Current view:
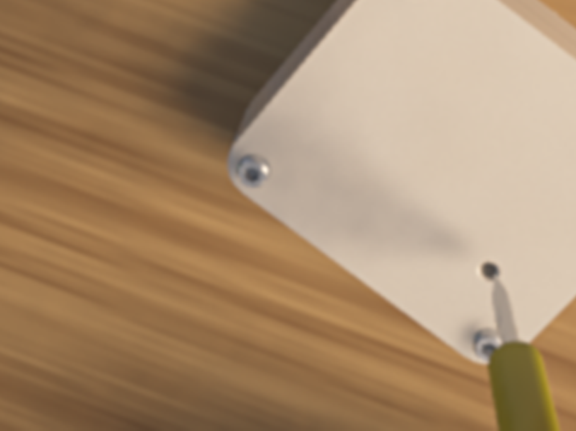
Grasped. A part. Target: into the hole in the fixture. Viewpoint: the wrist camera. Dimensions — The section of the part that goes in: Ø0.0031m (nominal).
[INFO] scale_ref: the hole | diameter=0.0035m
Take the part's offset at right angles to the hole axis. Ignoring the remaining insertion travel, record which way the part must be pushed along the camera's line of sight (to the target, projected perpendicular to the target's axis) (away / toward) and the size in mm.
Away, 2.4 mm
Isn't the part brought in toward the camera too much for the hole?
Yes
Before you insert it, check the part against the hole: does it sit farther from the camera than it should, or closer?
Closer
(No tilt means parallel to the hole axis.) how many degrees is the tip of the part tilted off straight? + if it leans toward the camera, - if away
-3°
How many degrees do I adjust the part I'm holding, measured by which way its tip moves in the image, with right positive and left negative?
7°
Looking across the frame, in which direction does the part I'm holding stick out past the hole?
To the right.
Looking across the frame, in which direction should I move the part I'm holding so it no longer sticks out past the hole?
To the left.
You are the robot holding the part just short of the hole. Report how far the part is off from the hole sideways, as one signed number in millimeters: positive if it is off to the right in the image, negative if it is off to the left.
+1.2 mm
